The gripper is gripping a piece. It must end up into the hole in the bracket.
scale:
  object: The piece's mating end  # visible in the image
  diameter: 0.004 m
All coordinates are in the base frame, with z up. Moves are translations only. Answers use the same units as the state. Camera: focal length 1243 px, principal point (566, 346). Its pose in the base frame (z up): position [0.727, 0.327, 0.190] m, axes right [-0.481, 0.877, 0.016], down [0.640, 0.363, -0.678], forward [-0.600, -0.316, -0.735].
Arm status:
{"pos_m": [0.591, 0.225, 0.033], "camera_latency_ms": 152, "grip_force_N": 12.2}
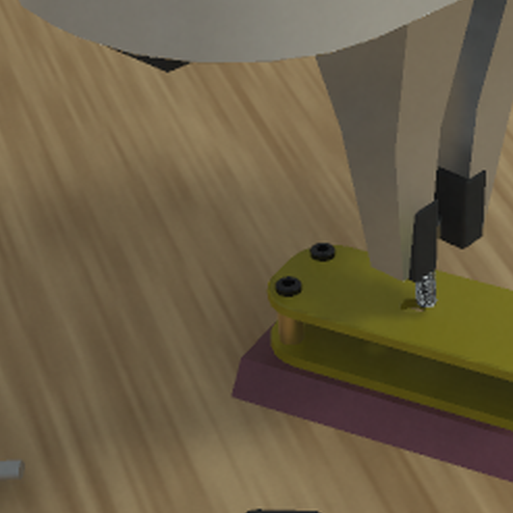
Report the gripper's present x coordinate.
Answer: 0.591

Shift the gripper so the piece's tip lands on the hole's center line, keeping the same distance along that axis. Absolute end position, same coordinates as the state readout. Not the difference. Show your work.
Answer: Now at [0.591, 0.225, 0.033]
Move by [0.000, -0.003, 0.000]
x: 0.591 + 0.000 = 0.591
y: 0.225 - 0.003 = 0.222
z: 0.033 + 0.000 = 0.033
Final answer: [0.591, 0.222, 0.033]
